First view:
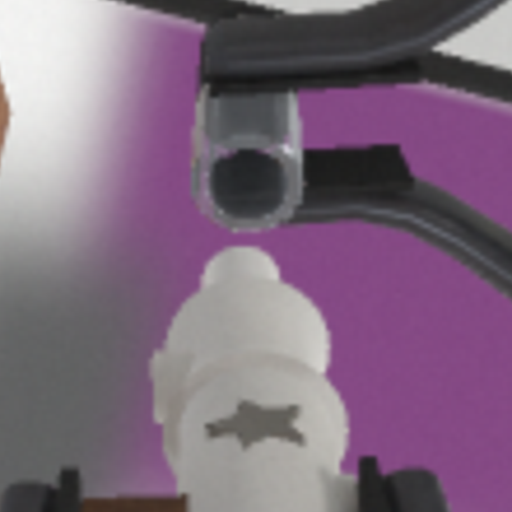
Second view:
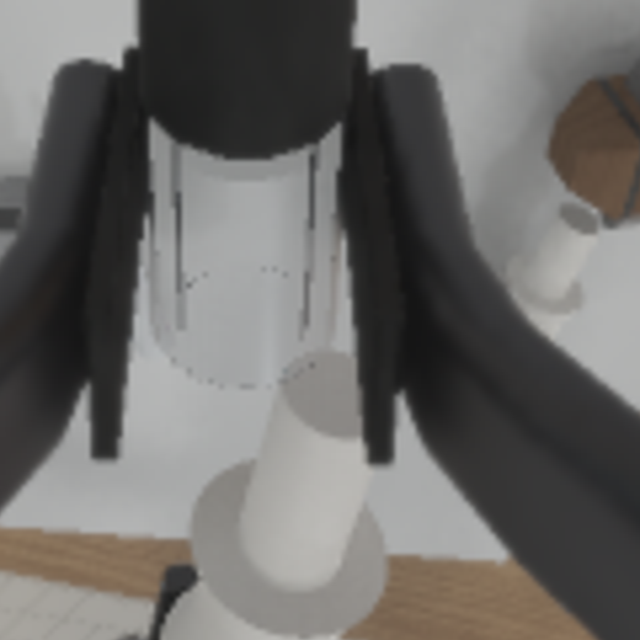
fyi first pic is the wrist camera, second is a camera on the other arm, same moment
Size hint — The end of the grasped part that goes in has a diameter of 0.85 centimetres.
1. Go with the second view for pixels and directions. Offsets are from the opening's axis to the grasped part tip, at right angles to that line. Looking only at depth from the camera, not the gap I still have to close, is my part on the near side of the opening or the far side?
It's on the far side.

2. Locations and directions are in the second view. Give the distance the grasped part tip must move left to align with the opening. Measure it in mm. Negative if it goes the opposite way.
6.9

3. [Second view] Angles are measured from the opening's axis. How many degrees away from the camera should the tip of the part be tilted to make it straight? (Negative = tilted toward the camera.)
-3°

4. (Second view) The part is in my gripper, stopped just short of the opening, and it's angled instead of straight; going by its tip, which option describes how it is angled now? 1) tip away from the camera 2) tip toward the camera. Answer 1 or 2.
1
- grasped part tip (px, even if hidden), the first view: (241, 280)
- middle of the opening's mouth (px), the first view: (247, 185)
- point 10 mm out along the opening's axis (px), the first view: (247, 231)
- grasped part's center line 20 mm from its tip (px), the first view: (248, 362)
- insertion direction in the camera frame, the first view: [0.02, -0.62, 0.78]
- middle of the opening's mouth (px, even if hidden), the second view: (243, 315)
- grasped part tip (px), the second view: (337, 393)
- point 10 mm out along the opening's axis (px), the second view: (242, 409)
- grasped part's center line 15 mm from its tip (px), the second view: (295, 522)
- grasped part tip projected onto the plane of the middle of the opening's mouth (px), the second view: (342, 308)
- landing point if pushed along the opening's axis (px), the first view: (241, 238)
